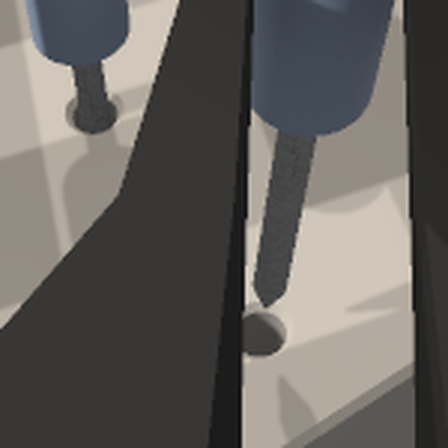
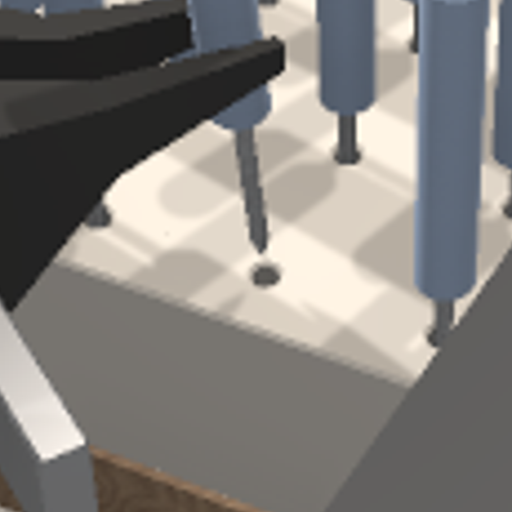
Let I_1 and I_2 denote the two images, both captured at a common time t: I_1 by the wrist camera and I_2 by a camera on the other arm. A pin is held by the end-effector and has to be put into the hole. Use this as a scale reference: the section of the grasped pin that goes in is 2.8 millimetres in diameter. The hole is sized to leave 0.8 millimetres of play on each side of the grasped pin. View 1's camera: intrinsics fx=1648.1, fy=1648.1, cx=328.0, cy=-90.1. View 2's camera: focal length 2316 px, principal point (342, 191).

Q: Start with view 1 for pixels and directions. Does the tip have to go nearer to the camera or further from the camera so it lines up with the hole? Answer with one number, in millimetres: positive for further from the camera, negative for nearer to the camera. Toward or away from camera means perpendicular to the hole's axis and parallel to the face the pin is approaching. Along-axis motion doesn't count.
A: 0.8
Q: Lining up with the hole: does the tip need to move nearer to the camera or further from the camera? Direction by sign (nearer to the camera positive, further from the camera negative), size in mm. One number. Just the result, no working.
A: -0.8
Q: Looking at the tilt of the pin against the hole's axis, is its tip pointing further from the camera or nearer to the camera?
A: further
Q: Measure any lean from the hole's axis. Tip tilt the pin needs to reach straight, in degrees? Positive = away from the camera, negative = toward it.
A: -7°
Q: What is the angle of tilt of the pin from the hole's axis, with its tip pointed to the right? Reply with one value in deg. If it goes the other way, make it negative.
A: -6
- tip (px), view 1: (266, 306)
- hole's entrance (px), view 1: (260, 330)
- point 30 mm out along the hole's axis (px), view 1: (248, 113)
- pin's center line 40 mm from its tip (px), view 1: (313, 42)
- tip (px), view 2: (262, 255)
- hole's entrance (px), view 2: (265, 274)
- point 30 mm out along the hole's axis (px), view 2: (259, 128)
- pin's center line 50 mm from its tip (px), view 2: (228, 36)
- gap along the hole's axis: 5.0 mm
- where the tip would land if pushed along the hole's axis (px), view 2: (263, 278)
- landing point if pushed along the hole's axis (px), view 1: (267, 337)
